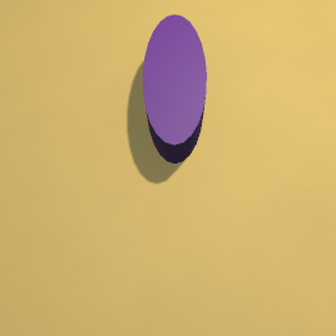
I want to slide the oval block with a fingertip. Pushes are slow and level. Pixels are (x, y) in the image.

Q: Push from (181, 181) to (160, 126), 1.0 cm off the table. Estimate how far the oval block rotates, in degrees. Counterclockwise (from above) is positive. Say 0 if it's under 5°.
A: -17

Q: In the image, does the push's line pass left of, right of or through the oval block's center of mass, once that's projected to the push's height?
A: Left of it

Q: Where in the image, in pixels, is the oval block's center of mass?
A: (175, 87)
